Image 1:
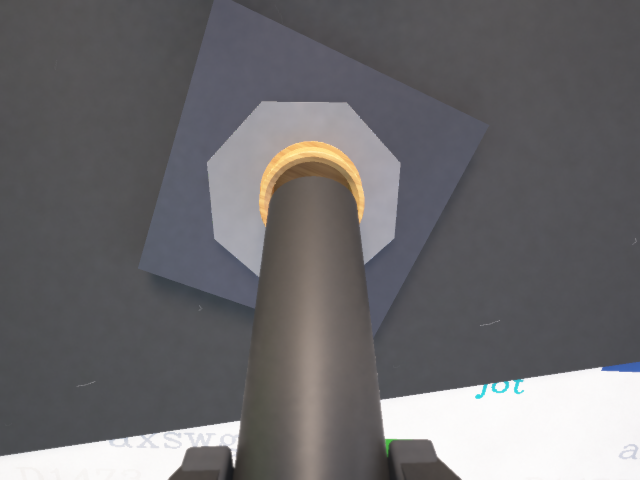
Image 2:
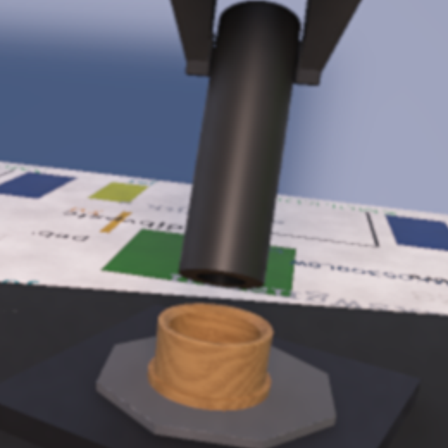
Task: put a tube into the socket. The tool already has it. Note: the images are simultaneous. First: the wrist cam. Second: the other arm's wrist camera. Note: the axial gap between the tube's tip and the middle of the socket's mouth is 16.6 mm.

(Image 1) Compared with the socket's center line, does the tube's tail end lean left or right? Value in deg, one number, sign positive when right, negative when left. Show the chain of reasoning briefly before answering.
Tip at (313, 211)
50 mm back along its center line: (312, 357)
If it were straight, that would be at (317, 276)
The difference has a component of 5.2 px left
At about 4.62 px/mm, that's 5.2 / 4.62 = 1.1 mm
Its tail end leans asin(1.1 / 50) = 1° that way, so its tip points right
Final answer: -1

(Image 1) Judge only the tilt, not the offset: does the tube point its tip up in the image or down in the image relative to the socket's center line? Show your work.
Tip at (313, 211)
50 mm back along its center line: (312, 357)
If it were straight, that would be at (317, 276)
The difference has a component of 95.5 px down in the image
At about 4.02 px/mm, that's 95.5 / 4.02 = 23.8 mm
Its tail end leans asin(23.8 / 50) = 28° that way, so its tip points up in the image
Final answer: Up

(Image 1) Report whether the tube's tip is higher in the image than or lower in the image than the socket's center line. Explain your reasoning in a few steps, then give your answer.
Tip at (313, 211), socket at (312, 205)
Gap along the axis ≈ 16.6 mm
Pushed straight in, it lands at (312, 200)
Its miss has a component of 4.7 px up in the image
Scale that way ≈ 2.61 px/mm
Offset = 4.7 / 2.61 = 1.8 mm
Final answer: Higher

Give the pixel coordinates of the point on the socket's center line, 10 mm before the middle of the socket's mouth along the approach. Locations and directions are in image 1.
(312, 212)

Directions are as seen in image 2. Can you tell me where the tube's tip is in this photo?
(220, 279)

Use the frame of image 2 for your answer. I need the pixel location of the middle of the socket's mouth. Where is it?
(215, 323)

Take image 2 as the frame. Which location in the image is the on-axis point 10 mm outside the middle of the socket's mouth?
(218, 296)

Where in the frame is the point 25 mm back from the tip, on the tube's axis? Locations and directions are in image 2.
(231, 208)

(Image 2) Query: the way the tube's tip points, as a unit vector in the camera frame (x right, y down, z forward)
[-0.16, 0.98, -0.13]

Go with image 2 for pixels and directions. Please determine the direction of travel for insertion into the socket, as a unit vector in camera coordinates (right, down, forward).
[-0.07, 0.93, 0.35]

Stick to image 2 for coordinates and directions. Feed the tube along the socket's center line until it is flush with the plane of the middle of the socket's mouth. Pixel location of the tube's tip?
(215, 324)
